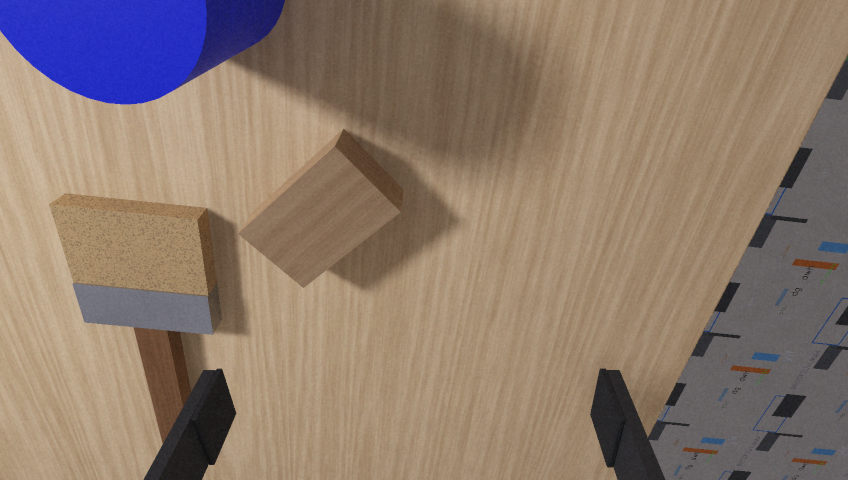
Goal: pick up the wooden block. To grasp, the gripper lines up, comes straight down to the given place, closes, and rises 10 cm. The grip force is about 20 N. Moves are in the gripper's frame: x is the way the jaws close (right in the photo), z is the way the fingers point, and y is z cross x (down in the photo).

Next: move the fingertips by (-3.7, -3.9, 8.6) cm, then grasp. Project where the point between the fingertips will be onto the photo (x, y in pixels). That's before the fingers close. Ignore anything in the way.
(326, 161)

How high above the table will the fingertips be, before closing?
2.6 cm

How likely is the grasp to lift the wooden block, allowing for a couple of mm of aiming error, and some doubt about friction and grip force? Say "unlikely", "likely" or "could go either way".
unlikely

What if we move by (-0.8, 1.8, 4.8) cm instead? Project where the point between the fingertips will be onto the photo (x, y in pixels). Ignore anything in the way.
(397, 330)

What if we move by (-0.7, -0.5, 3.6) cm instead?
(394, 305)

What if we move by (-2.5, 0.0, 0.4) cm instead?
(330, 381)

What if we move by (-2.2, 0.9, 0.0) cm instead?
(339, 411)

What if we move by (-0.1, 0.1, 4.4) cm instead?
(414, 303)

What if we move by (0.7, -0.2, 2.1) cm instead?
(434, 338)

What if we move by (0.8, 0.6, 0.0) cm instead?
(436, 405)

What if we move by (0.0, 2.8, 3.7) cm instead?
(417, 370)
